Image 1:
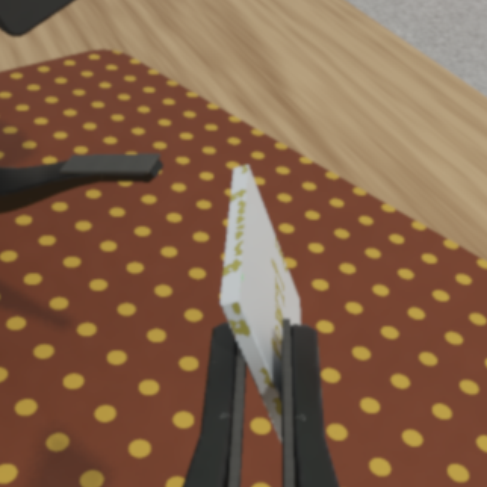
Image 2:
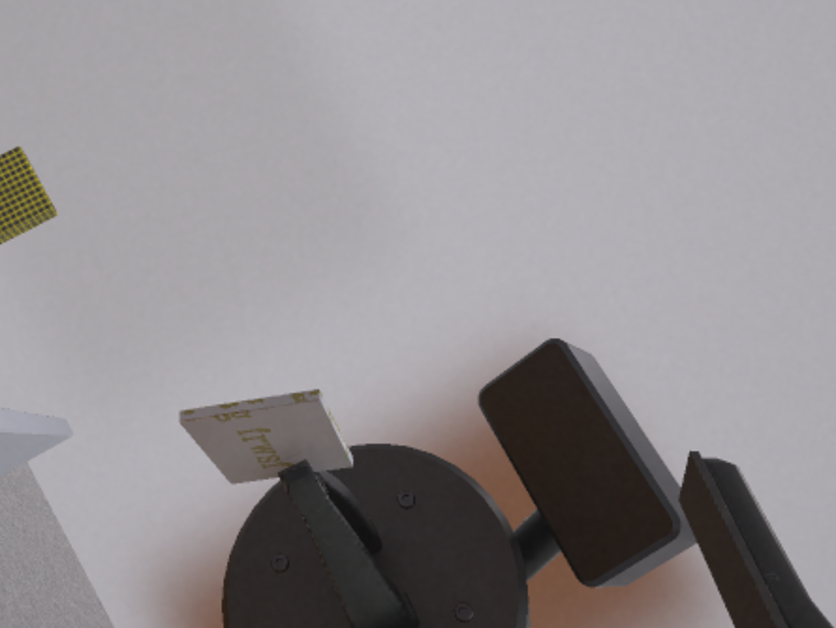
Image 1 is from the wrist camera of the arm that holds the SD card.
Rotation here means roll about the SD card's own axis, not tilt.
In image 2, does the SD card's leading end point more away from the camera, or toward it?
Toward

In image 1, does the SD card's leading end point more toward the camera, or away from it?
Away

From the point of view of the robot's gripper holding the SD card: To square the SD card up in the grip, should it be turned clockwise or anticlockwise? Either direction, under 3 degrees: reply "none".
Clockwise

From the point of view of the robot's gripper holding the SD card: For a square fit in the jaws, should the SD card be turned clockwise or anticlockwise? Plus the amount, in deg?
19 degrees clockwise

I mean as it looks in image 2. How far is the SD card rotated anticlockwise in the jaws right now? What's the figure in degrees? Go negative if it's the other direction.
-19
